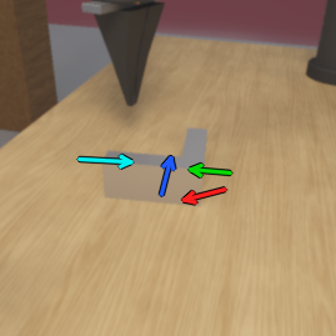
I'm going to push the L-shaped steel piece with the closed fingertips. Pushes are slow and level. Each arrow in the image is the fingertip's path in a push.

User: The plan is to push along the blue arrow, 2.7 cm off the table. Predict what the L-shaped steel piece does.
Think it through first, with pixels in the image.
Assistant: The push goes from (161, 194) to (170, 157).
In the image, it goes mostly up.
The center of mass is at (171, 170). Projected to the push's height, it's at (171, 157).
The push's line passes through the center of mass.
Pushing up, through the center of mass, slides it with almost no turn.
Answer: It slides along with almost no turn.
